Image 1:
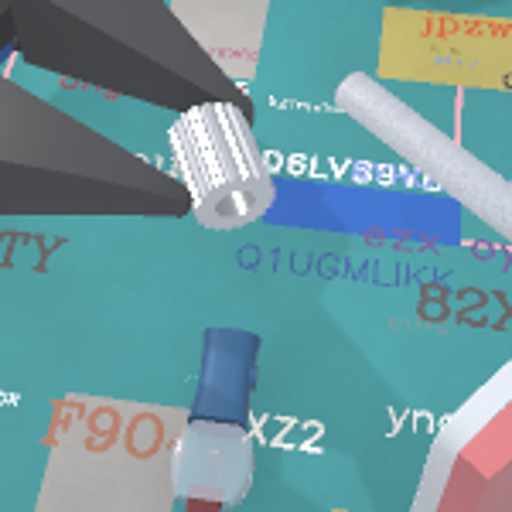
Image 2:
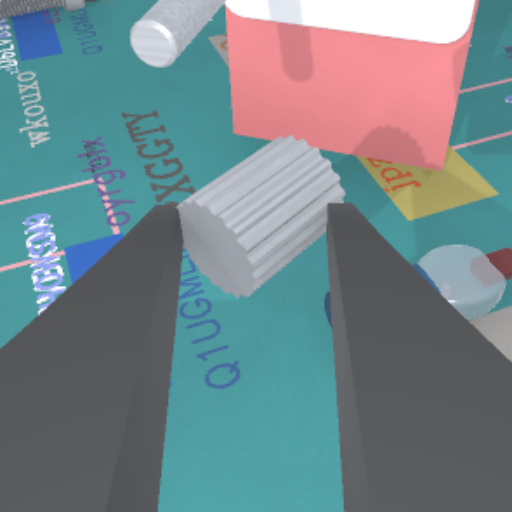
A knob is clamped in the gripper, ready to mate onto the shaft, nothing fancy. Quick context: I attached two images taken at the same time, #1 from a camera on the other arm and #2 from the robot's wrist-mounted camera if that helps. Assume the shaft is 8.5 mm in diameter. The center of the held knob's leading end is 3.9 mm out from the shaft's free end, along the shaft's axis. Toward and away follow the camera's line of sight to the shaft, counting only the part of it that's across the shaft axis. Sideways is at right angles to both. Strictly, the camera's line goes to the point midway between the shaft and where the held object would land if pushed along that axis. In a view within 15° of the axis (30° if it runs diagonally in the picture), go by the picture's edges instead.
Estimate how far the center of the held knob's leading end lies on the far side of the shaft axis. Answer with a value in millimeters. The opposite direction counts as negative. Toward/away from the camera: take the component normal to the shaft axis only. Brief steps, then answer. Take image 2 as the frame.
Image 2: leading end at [304, 182], shaft at [151, 46]
Image 1: leading end at [235, 204], shaft at [347, 86]
Let g be the gap along the axis, d the offset away from image 2's camera, and s the offset to the right in image 2
s ≈ 33.7 mm
In image 2 it looks -1.9 mm out along the axis: 0.63 g + 0.75 d - 0.18 s = -1.9
In image 1 it looks 3.4 mm out along the axis: 0.9 g - 0.43 d + 0.03 s = 3.4
Solving: g = 3.8 mm, d = 2.4 mm
So: +2.4
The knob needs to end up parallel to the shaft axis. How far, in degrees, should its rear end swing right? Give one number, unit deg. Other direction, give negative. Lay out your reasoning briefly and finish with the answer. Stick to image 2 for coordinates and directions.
Leading end at [304, 182]
20 mm back along its center line: [221, 244]
If it were straight, that would be at [268, 263]
The difference has a component of 45.6 px left
At about 6.48 px/mm, that's 45.6 / 6.48 = 7.0 mm
Its rear end leans asin(7.0 / 20) = 20° that way, so its leading end points right
So: +20
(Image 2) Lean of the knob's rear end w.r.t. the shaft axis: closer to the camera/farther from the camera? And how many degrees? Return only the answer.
farther, 14°
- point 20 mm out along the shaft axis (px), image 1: [280, 35]
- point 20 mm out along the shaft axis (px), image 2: [90, 110]
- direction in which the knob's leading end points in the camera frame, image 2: [0.67, -0.53, 0.52]
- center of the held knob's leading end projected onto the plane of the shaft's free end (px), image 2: [310, 169]
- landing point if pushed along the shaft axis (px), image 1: [247, 215]
